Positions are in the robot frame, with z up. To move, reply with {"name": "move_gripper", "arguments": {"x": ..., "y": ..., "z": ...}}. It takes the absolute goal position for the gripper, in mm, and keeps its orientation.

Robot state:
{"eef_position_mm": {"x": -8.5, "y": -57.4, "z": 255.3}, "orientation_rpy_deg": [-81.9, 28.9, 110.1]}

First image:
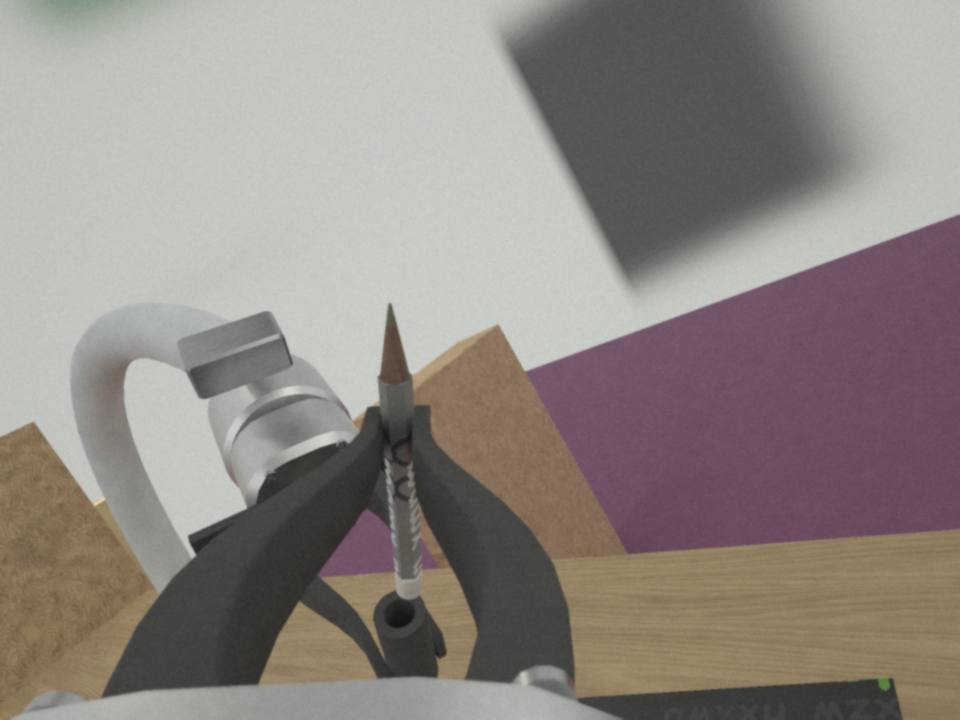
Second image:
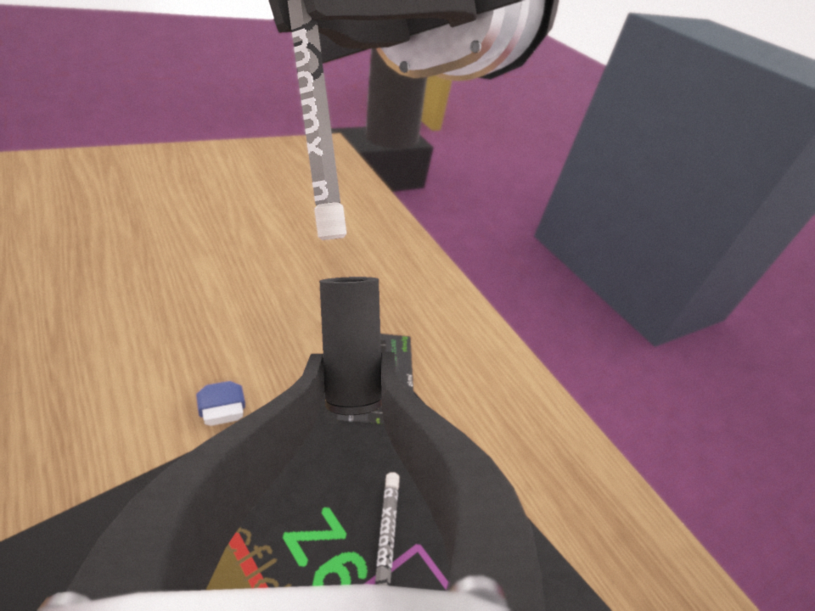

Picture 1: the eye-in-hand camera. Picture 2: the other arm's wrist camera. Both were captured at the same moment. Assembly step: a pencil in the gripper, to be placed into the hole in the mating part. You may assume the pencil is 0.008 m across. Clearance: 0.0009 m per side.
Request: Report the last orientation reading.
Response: [-81.9, 28.9, 110.1]

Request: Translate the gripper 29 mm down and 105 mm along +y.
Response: {"name": "move_gripper", "arguments": {"x": -8.5, "y": 47.6, "z": 226.3}}
